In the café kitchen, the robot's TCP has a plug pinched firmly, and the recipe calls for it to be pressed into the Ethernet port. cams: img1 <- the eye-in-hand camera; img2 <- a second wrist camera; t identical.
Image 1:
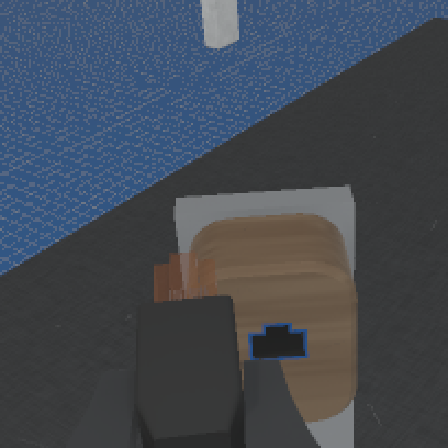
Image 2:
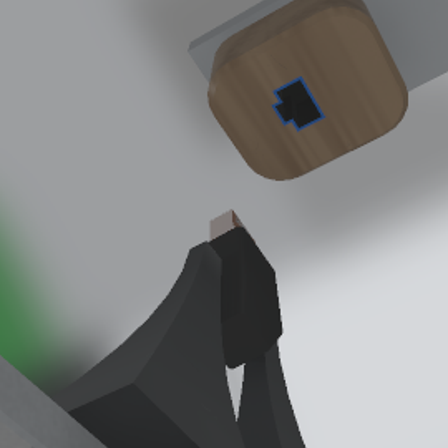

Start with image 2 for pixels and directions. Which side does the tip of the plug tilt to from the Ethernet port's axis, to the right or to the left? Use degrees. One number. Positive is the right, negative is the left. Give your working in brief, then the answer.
Tip at (232, 230)
30 mm back along its center line: (235, 300)
If it were straight, that would be at (227, 311)
The difference has a component of 7.7 px to the right
At about 4.55 px/mm, that's 7.7 / 4.55 = 1.7 mm
Its rear end leans asin(1.7 / 30) = 3° that way, so its tip points to the left
=> -3
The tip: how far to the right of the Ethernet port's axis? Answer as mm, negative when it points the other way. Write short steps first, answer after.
Tip at (232, 230), Ethernet port at (299, 104)
Gap along the axis ≈ 13.2 mm
Pushed straight in, it lands at (234, 202)
Its miss has a component of 65.8 px to the left
Scale that way ≈ 3.72 px/mm
Offset = 65.8 / 3.72 = 17.7 mm
=> -17.7
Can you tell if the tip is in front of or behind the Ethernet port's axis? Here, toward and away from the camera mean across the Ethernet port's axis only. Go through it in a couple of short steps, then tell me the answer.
Image 2: tip at (232, 230), Ethernet port at (299, 104)
Image 1: tip at (186, 274), Ethernet port at (278, 345)
Let g be the gap along the axis, d the offset away from image 2's camera, and s the offset to the right in image 2
s ≈ -17.7 mm
In image 2 it looks 30.5 mm out along the axis: 0.42 g + 0.9 d + 0.12 s = 30.5
In image 1 it looks -15.3 mm out along the axis: 0.63 g - 0.4 d + 0.66 s = -15.3
Solving: g = 13.3 mm, d = 30.0 mm
=> Behind
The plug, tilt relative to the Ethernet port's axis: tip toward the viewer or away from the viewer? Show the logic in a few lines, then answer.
If it were straight, the plug would be seen about 36° from end-on
It's seen about 31° from end-on
Its rear end leans 36 - 31 = 5° toward the viewer, so its tip points away from the viewer
=> Away
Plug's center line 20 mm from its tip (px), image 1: (189, 346)
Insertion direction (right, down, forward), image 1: [-0.04, -0.51, 0.86]
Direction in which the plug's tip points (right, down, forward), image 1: [-0.10, -0.58, 0.81]
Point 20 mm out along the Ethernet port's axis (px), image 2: (303, 141)
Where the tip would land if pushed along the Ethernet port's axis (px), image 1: (188, 238)
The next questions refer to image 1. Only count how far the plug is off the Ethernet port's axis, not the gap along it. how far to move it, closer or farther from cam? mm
farther, 29.2 mm
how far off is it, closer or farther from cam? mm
closer, 29.2 mm
